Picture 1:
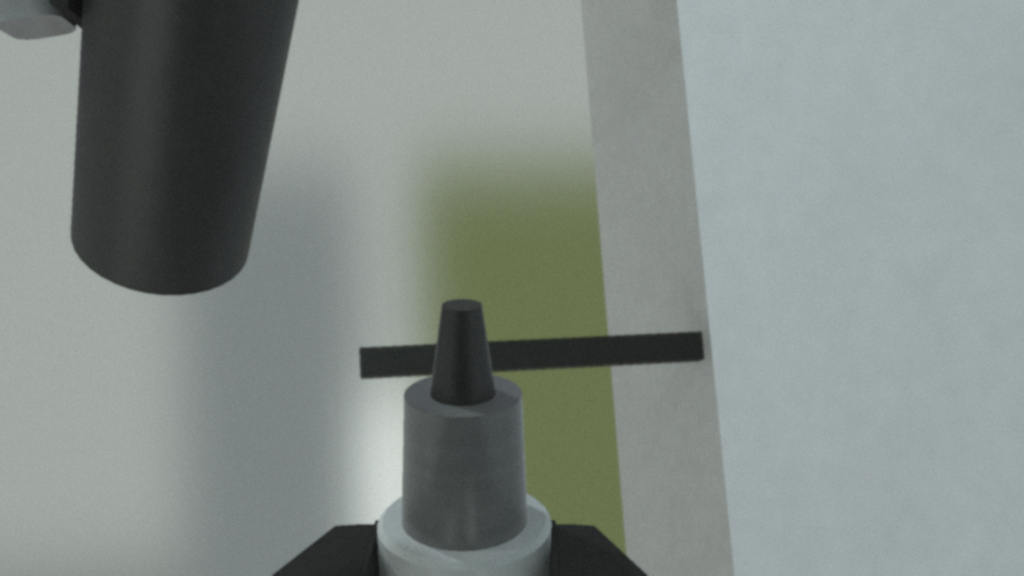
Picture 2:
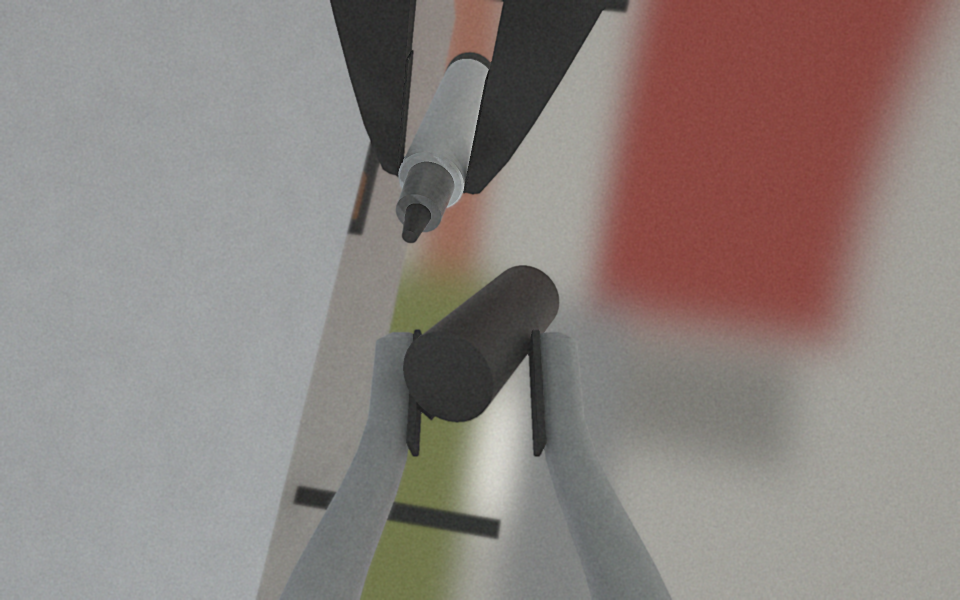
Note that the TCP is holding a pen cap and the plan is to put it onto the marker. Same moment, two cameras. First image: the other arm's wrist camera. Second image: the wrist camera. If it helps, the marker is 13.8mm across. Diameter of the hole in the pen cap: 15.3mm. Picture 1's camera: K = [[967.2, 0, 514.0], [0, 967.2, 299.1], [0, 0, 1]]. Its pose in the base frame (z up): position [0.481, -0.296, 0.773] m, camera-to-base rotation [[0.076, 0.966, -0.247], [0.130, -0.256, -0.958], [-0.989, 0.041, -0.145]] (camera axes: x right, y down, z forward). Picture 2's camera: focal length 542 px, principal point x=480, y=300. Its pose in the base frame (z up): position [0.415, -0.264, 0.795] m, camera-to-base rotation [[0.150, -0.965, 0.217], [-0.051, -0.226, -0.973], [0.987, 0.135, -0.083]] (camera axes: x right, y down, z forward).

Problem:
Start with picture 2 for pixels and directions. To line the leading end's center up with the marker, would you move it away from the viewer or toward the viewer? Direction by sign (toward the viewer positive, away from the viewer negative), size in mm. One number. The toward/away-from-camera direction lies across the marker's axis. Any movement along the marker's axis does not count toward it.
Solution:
5.8
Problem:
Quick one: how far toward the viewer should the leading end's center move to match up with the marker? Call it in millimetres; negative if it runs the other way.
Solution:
5.8
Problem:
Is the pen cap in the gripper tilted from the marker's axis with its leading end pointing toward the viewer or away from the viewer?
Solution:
Away
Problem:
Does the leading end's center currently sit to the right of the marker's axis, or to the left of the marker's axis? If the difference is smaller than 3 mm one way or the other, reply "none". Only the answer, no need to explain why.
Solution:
Right
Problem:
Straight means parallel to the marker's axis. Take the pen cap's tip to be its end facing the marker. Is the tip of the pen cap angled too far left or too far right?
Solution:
Too far right
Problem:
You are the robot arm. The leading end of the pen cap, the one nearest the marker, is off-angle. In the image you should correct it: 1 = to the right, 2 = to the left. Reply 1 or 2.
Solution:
2
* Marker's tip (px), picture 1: x=461, y=304
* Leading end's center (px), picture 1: x=162, y=241
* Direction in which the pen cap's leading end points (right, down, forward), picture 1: [-0.32, 0.74, 0.60]
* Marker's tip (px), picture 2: x=409, y=237
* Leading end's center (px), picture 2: x=525, y=298
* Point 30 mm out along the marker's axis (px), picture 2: x=374, y=325
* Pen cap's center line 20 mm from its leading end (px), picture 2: x=498, y=326
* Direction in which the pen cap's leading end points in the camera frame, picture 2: [0.38, -0.31, 0.87]
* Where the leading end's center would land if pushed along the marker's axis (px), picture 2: x=527, y=285
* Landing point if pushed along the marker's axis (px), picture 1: x=167, y=286
